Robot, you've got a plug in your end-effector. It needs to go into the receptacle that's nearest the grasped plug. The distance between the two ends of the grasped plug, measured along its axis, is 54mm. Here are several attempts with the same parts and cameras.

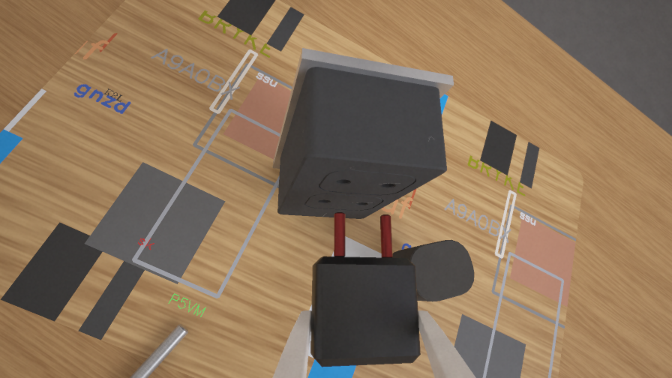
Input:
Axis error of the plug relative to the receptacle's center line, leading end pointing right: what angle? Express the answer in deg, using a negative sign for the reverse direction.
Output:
0

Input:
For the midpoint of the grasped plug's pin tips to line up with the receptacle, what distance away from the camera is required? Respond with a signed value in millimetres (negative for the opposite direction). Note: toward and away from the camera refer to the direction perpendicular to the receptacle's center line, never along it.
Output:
-3.9

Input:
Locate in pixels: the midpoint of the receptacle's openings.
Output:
(366,184)

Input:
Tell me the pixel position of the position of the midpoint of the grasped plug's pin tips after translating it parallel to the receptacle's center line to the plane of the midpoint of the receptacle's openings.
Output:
(362,187)

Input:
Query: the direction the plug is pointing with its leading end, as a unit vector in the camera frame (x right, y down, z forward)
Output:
[0.01, -0.96, 0.28]

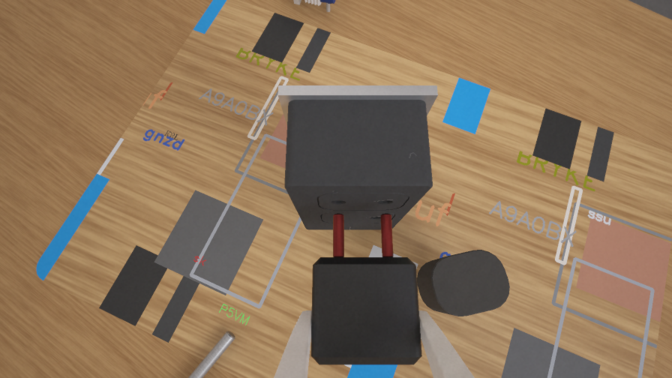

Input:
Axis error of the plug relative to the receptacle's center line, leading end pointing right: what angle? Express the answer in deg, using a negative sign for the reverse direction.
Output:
0

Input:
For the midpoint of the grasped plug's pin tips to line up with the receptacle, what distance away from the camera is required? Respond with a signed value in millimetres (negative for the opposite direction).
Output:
0.0

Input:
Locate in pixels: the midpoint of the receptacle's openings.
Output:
(361,202)

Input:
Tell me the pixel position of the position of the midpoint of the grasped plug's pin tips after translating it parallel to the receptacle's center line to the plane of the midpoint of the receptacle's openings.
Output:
(361,202)

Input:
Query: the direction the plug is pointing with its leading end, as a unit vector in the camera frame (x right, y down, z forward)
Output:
[0.00, -0.96, 0.29]

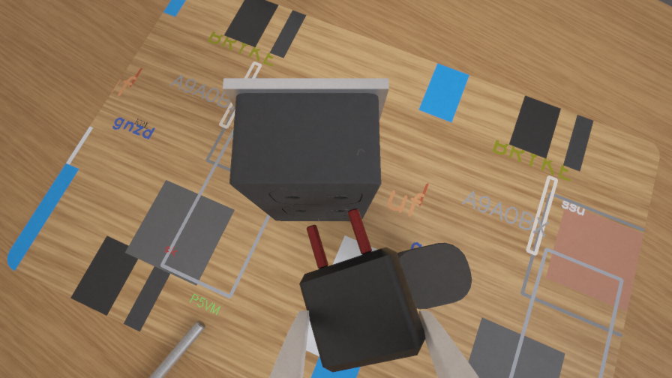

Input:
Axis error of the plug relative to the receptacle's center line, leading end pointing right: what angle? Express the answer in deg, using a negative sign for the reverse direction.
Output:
-18

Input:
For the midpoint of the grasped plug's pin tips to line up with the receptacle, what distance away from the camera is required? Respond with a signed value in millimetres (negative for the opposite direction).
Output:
-0.1

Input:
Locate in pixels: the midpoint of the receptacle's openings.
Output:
(316,197)

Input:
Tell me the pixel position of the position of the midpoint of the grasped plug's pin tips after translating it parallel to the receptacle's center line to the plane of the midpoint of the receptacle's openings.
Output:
(331,198)

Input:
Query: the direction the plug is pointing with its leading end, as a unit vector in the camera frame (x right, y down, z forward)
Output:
[-0.30, -0.93, 0.22]
